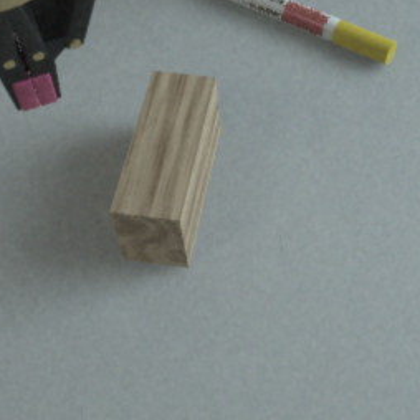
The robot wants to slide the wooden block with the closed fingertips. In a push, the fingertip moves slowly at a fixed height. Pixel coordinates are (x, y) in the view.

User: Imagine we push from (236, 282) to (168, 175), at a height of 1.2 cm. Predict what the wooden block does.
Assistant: It slides, and turns clockwise by about 25° (seen from above).
